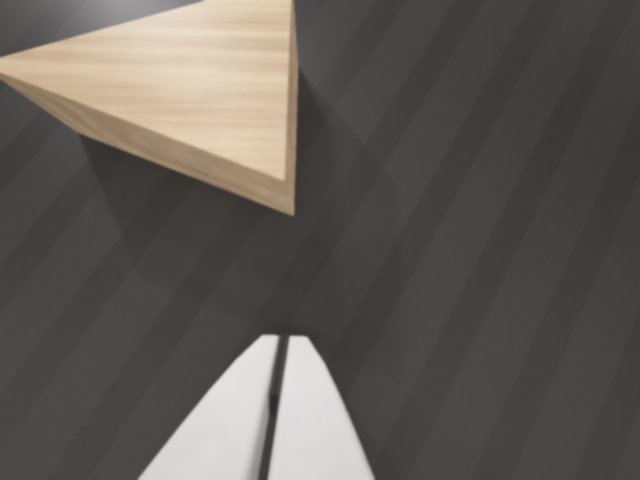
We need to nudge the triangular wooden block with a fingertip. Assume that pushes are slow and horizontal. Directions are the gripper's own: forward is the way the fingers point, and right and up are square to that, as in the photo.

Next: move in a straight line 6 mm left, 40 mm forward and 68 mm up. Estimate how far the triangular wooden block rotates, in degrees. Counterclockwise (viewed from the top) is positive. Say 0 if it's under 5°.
29

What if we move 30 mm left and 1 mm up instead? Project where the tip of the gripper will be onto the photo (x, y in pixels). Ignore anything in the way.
[201, 340]
